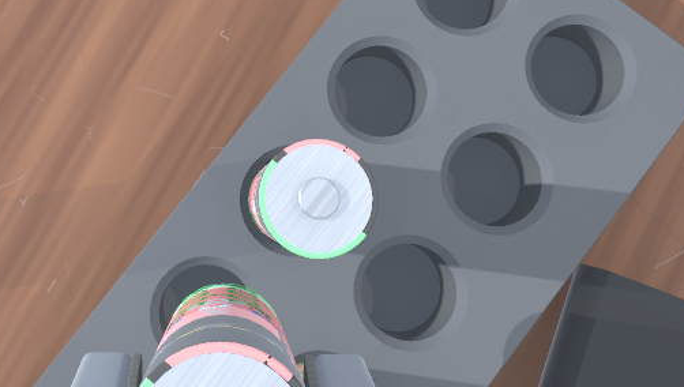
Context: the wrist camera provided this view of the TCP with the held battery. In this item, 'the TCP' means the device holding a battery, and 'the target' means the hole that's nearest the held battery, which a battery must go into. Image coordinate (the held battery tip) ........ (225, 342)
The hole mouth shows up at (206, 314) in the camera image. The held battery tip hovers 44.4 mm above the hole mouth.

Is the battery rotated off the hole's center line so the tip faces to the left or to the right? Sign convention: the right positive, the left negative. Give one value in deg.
0.5

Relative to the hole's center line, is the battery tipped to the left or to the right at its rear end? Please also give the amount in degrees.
left, 0.5 degrees
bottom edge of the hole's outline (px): (206, 363)
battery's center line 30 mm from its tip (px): (224, 373)
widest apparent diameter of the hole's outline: 98 px
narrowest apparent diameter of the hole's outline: 95 px
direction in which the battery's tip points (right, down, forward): [0.04, 0.15, 0.99]
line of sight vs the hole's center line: 6.5 degrees
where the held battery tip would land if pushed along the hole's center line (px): (224, 313)
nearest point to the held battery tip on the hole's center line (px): (201, 342)
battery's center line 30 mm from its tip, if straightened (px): (225, 371)
